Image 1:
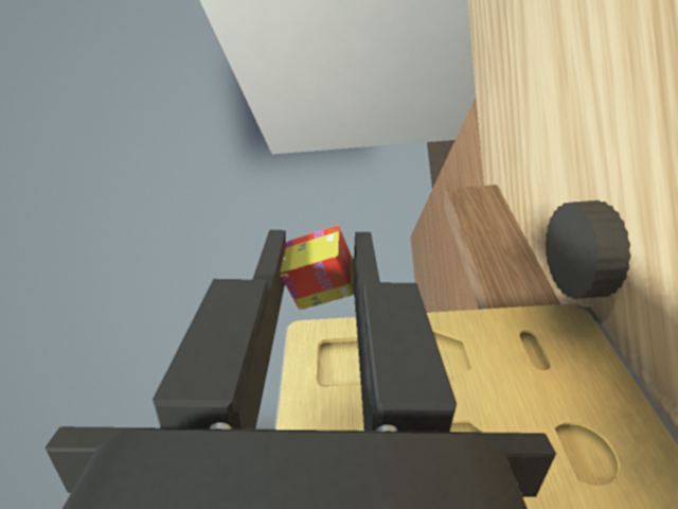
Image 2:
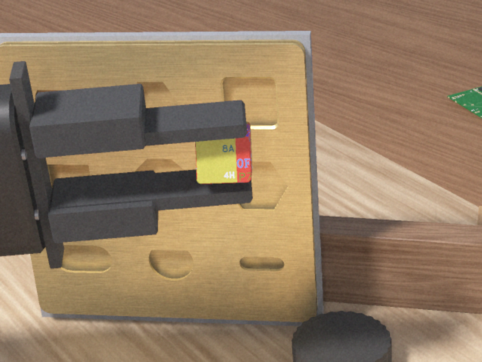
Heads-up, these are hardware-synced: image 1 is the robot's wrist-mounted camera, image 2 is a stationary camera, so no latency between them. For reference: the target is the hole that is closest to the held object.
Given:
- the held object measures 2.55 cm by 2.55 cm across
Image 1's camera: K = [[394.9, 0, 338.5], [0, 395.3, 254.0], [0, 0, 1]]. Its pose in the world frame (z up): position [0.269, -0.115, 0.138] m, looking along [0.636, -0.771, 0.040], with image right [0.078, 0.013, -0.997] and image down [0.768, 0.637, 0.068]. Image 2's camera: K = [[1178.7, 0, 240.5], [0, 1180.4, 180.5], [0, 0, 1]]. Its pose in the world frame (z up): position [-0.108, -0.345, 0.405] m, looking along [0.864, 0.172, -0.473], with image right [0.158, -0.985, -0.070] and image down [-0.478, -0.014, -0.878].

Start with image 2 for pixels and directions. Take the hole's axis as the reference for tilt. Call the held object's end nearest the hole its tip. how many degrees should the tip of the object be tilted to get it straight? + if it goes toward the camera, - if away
+17.8°
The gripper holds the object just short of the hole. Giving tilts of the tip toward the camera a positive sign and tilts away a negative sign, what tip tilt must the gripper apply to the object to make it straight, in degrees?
+17.8°
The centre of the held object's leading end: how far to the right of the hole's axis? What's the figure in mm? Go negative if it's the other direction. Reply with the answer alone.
-3.8
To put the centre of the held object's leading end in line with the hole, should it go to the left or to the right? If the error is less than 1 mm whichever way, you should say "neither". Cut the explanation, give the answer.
Right
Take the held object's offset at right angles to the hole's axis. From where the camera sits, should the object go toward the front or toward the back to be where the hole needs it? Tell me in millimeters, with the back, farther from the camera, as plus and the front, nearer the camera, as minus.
+2.2 mm
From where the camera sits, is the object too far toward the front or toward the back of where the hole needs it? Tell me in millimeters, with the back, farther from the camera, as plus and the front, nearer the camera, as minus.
-2.2 mm
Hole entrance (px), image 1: [344, 360]
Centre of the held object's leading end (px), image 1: [327, 284]
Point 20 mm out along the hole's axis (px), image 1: [342, 336]
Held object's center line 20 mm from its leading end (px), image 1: [309, 247]
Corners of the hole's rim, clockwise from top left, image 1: [319, 340], [368, 337], [372, 381], [318, 385]
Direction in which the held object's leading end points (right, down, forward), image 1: [0.35, 0.80, 0.49]
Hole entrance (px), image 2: [249, 103]
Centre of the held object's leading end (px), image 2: [225, 148]
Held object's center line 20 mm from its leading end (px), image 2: [223, 156]
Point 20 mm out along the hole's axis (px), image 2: [244, 119]
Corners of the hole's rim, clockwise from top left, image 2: [221, 78], [274, 78], [277, 127], [225, 126]
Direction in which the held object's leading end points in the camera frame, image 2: [0.04, -0.22, 0.98]
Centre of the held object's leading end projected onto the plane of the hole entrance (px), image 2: [244, 97]
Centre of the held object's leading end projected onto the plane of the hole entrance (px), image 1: [338, 365]
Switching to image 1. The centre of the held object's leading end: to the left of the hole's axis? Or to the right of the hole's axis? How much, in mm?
Left, 3.7 mm
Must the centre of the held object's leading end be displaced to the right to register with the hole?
Yes
